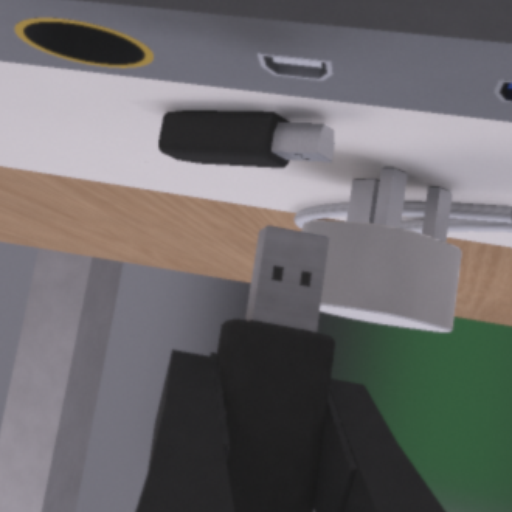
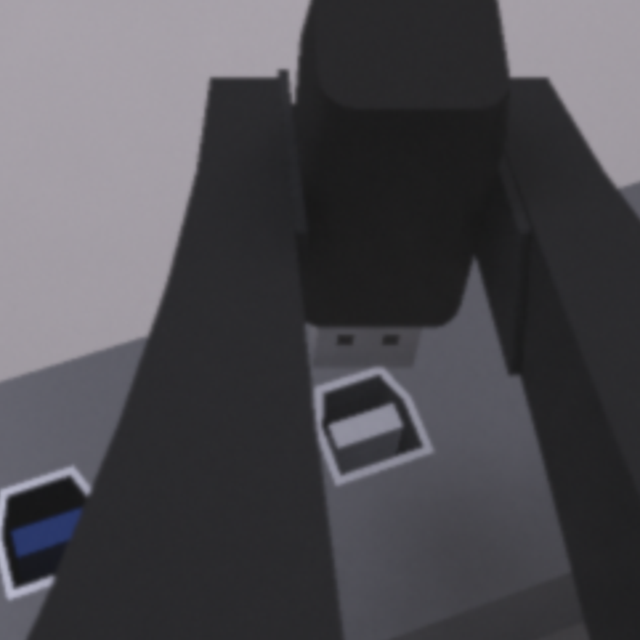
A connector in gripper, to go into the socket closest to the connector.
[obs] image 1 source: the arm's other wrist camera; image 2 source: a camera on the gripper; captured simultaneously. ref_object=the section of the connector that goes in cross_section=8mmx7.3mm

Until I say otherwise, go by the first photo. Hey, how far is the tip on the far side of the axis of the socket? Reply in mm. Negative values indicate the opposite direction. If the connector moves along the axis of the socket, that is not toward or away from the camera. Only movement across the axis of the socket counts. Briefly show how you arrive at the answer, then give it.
The first photo: tip at (291,234), socket at (296,67)
The second photo: tip at (359,325), socket at (366,421)
Let g be the gap along the axis, d the offset away from the first photo's camera, and s the offset to the right in the first photo
s ≈ 2.8 mm
In the first photo it looks 20.9 mm out along the axis: 0.95 g + 0.3 d = 20.9
In the second photo it looks 7.0 mm out along the axis: 0.4 g + 0.82 d - 0.42 s = 7.0
Solving: g = 22.3 mm, d = -0.9 mm
Answer: -0.9
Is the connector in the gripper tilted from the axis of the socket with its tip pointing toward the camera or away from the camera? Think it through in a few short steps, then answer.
If it were straight, the connector would be seen about 83° from end-on
It's seen about 81° from end-on
Its tail end leans 83 - 81 = 2° toward the camera, so its tip points away from the camera
Answer: Away
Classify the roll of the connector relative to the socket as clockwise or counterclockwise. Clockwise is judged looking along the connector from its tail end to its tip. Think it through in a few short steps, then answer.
Across its tip, its midline runs from (260,228) to (321,240)
Matched to the socket, that would run from (259,229) to (322,238)
So it's rolled about 18° clockwise
Answer: Clockwise
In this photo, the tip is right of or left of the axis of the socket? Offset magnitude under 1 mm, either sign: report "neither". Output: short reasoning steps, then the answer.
Tip at (291,234), socket at (296,67)
Gap along the axis ≈ 22.2 mm
Pushed straight in, it lands at (317,68)
Its miss has a component of 21.2 px right
Scale that way ≈ 7.64 px/mm
Offset = 21.2 / 7.64 = 2.8 mm
Answer: Right
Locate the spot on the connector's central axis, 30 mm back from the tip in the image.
(255,478)
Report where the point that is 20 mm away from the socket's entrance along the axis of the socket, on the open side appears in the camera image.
(272,214)
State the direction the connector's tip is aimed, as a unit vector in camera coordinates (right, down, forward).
[0.17, -0.96, 0.22]
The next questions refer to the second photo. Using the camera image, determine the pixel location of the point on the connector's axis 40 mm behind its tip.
(405,56)
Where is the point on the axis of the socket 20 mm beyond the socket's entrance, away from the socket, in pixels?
(386,320)
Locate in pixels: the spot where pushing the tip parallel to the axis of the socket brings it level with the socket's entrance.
(340,438)
